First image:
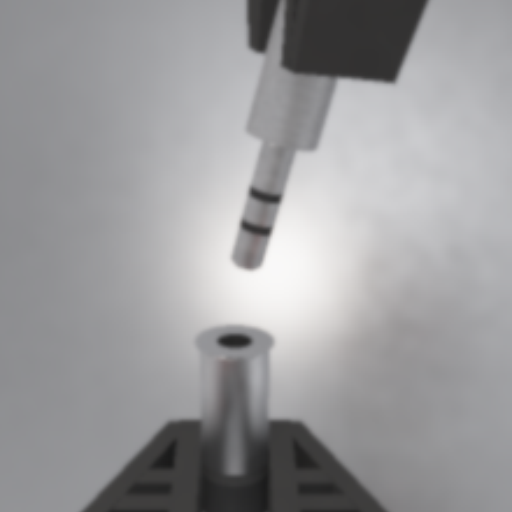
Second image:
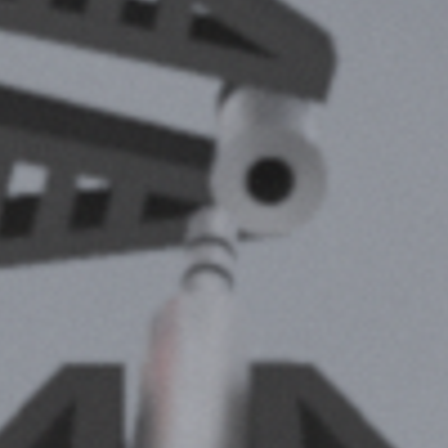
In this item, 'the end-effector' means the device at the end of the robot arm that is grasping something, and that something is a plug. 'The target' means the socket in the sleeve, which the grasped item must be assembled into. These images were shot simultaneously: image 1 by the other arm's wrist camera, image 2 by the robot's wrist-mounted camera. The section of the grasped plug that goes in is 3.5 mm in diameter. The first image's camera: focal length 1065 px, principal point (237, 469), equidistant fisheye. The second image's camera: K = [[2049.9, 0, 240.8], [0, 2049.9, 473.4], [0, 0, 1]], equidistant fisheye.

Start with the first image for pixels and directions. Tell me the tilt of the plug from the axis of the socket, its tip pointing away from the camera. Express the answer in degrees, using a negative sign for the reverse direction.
0
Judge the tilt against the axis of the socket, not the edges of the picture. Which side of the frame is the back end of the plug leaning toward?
Right
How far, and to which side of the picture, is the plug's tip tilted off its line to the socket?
14° to the left
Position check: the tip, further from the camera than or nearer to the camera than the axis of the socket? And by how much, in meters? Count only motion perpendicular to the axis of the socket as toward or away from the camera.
0.0042 m nearer
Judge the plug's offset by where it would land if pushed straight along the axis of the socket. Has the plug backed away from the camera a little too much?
No
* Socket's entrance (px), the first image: (234, 341)
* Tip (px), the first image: (245, 266)
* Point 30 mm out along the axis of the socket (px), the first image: (234, 71)
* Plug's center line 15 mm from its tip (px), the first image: (284, 129)
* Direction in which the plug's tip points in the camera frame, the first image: [-0.25, 0.83, 0.51]
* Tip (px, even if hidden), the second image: (212, 224)
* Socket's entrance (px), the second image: (269, 180)
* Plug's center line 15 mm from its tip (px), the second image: (201, 346)
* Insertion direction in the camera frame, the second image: [-0.02, -0.43, 0.90]
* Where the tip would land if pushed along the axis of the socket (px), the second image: (212, 181)
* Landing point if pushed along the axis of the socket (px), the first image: (245, 357)
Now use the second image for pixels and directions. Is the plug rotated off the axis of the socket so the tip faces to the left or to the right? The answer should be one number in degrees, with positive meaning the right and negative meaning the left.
4
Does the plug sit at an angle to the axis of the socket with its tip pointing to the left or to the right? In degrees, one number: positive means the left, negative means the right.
-4
